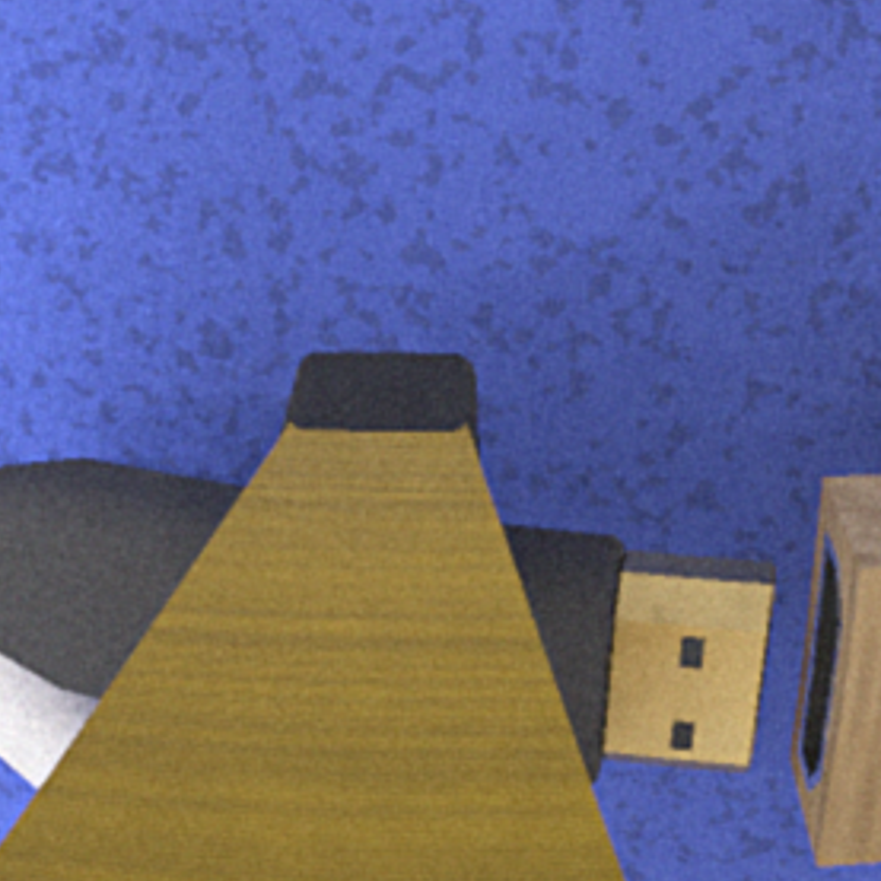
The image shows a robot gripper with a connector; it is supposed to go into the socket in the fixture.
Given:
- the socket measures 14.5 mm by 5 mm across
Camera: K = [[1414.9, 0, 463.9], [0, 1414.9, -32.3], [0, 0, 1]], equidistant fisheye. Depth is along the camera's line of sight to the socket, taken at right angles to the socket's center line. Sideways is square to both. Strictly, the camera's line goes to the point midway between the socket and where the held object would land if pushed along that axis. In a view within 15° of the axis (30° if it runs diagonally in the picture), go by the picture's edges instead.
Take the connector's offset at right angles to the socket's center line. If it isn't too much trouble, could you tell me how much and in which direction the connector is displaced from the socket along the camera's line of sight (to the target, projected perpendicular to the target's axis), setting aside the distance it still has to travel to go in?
4.6 mm away from the camera
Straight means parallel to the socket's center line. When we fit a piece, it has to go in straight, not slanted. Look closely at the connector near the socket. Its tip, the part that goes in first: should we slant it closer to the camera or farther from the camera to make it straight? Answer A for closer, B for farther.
B
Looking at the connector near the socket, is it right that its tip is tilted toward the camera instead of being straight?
Yes
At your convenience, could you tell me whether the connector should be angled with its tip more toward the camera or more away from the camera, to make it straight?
Away
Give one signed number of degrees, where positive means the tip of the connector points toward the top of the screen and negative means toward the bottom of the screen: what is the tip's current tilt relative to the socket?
-6.6
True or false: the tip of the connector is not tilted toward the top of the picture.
True
